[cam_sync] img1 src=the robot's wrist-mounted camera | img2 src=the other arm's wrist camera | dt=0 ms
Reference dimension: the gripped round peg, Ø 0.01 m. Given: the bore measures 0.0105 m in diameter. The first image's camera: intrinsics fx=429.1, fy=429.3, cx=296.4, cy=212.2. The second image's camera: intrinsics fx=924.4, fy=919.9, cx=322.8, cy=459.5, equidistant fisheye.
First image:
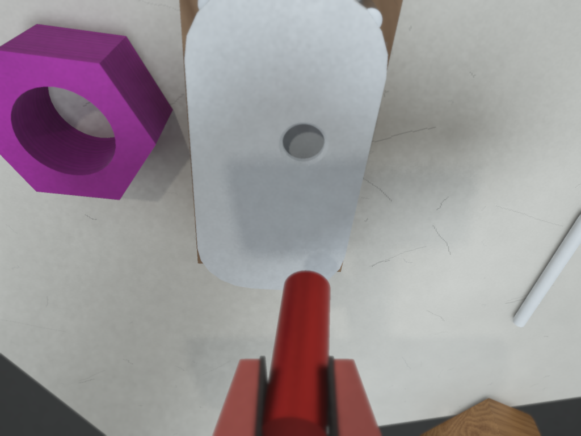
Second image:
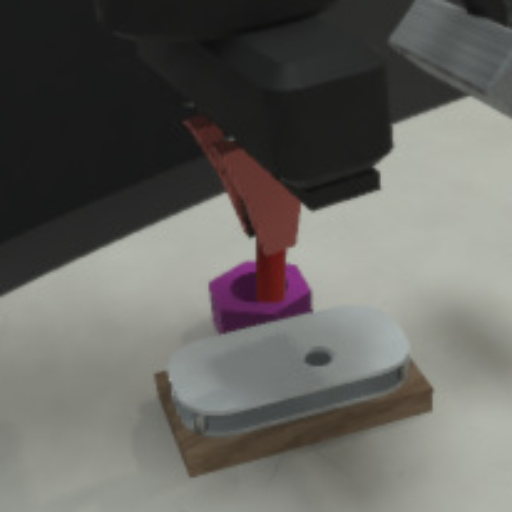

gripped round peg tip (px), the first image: [307, 288]
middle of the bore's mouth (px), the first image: [303, 145]
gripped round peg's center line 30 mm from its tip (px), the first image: [294, 420]
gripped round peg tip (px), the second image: [270, 297]
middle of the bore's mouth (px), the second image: [318, 356]
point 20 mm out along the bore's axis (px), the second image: [316, 311]
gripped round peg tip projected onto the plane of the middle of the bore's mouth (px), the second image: [276, 370]
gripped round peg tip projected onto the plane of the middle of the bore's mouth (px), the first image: [303, 199]

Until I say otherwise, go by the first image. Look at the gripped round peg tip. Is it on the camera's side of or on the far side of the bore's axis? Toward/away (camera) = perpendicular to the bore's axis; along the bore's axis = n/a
far side

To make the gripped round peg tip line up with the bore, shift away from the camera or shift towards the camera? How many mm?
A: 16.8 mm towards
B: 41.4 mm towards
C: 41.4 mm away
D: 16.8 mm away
A

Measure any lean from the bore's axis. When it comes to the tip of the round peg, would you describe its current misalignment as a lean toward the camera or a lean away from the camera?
Away

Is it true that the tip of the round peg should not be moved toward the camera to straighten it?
No

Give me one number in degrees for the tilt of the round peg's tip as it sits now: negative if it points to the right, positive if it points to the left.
-5°

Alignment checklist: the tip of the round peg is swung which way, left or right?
right

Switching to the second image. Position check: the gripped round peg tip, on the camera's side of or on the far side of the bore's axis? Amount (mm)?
camera's side, 6.7 mm
